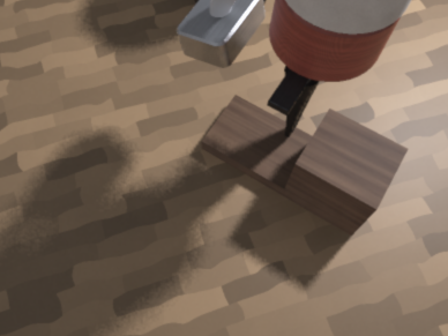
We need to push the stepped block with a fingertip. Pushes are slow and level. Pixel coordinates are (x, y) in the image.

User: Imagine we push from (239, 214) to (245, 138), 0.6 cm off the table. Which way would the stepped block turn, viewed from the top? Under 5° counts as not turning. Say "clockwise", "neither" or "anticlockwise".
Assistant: clockwise
